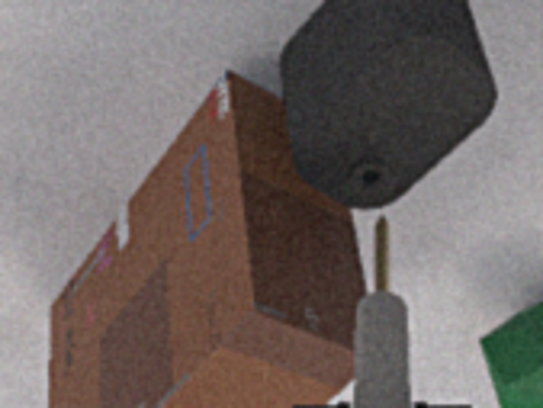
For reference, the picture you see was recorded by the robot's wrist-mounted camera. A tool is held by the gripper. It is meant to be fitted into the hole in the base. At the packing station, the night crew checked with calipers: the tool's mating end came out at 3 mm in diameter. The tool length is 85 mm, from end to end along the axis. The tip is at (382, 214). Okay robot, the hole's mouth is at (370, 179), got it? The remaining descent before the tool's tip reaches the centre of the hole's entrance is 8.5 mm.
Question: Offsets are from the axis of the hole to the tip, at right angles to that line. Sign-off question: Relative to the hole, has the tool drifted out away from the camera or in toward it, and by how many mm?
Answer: Out away from the camera, 1.4 mm

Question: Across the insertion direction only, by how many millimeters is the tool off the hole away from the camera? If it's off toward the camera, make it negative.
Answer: +1.4 mm

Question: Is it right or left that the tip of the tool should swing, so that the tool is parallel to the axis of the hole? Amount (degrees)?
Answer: left, 6.3°

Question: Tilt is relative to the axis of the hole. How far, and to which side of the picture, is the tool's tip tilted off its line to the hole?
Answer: 6.3° to the right

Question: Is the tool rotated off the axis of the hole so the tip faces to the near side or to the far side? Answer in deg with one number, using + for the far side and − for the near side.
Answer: 15.0

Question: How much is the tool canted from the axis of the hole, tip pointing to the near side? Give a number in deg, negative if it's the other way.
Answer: -15.0

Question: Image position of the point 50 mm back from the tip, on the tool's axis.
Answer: (382, 380)

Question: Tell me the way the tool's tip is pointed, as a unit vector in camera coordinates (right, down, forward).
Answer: [0.00, -0.69, 0.73]

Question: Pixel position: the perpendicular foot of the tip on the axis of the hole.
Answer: (376, 210)

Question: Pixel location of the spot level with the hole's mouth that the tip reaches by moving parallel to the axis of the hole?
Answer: (375, 183)
